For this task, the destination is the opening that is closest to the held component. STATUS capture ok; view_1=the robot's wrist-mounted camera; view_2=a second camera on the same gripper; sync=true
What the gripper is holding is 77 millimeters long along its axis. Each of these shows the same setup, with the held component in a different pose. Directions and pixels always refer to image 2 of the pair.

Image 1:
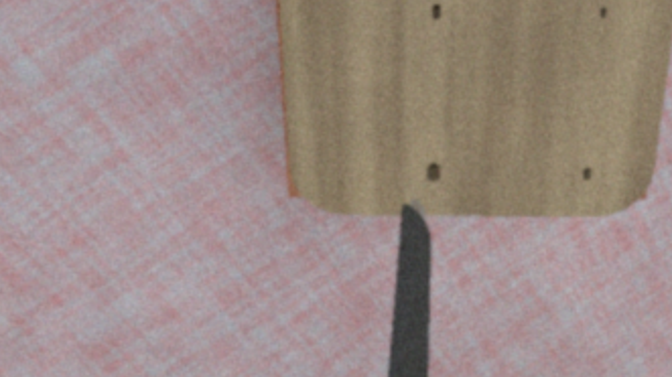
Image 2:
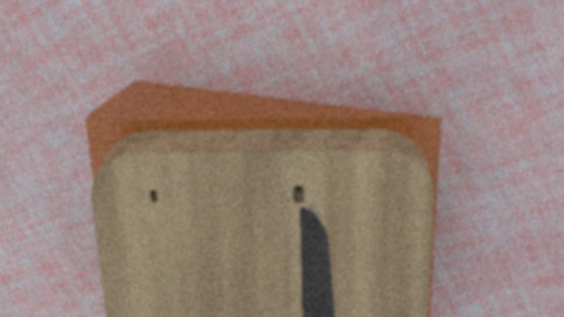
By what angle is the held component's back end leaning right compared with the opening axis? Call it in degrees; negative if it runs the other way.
+2

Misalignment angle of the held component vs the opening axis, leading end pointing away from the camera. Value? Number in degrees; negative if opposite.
+1
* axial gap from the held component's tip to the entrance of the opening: 8.8 mm

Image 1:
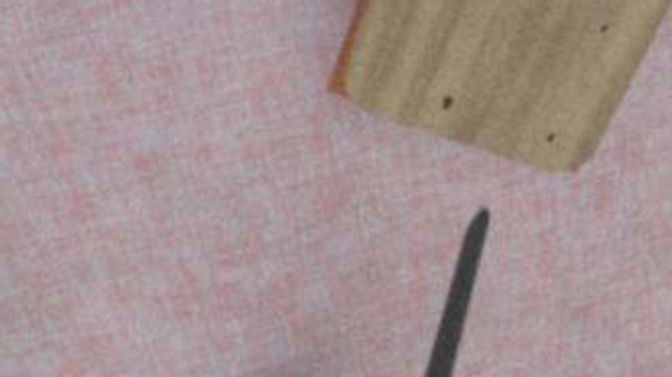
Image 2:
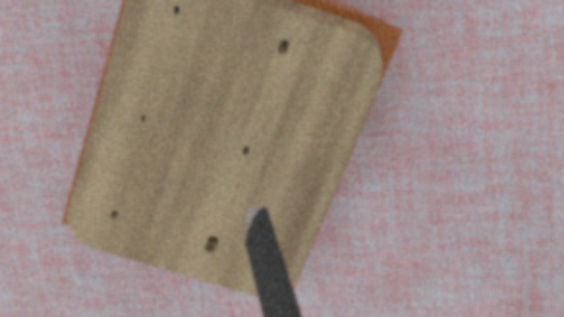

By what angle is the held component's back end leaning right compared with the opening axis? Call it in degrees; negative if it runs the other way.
+13

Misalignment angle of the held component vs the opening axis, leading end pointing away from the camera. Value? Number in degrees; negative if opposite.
+4
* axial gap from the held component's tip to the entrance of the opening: 64.4 mm
